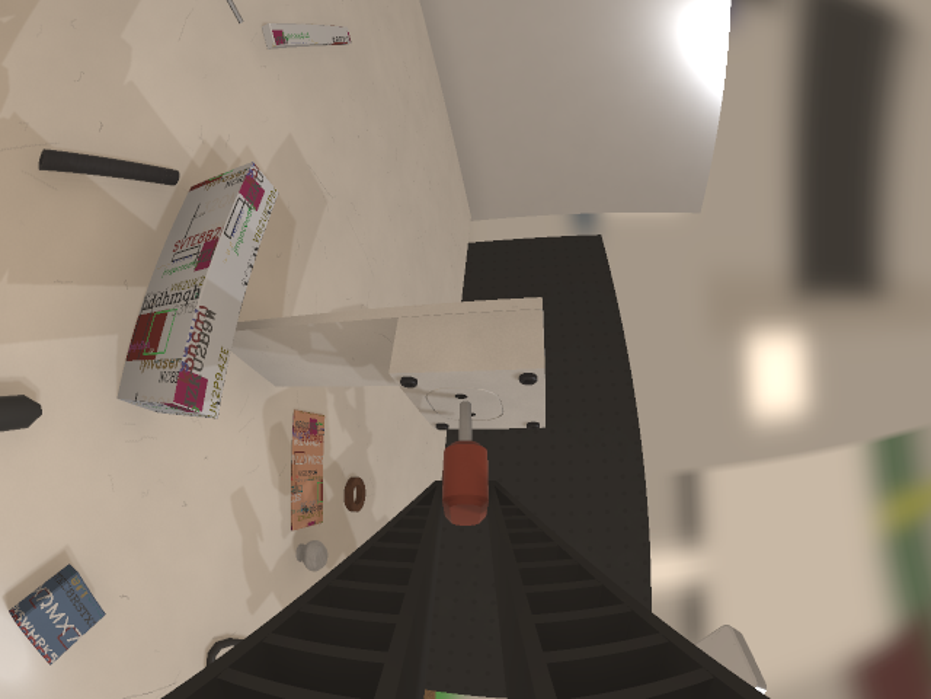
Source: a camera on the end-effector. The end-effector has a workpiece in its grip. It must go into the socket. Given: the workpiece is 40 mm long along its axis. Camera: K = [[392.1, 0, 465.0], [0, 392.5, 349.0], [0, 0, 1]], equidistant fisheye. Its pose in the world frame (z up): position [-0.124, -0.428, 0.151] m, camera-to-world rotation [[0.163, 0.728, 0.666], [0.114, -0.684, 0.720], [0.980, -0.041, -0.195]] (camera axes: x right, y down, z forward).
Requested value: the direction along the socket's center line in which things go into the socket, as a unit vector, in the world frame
[-0.30, 0.96, 0.00]
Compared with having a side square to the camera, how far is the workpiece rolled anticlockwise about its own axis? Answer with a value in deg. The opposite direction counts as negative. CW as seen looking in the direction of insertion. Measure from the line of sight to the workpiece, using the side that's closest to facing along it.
0
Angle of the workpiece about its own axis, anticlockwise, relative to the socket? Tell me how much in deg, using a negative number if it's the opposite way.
-11
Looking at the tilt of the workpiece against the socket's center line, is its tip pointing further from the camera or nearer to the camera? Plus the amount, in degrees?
10° further
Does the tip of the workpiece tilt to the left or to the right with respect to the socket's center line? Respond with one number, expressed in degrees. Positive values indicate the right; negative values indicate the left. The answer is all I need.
-3
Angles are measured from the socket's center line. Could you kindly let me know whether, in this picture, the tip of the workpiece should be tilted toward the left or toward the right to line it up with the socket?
The tip should be tilted toward the right.
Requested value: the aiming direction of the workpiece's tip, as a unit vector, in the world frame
[-0.14, 0.99, -0.09]
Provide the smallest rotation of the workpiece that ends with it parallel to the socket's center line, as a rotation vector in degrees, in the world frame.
[5, 2, 9]
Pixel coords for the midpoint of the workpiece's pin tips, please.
(465, 416)
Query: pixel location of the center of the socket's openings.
(465, 405)
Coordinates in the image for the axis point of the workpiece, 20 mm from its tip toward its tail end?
(465, 464)
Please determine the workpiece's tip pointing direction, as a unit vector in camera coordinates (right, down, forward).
[0.00, -0.77, 0.64]
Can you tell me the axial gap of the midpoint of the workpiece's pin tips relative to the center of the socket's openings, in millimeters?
4.2
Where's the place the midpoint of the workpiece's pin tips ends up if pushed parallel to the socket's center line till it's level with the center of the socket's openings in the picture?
(466, 406)
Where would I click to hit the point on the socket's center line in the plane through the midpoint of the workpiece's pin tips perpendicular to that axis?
(465, 416)
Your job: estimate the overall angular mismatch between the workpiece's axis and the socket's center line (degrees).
11
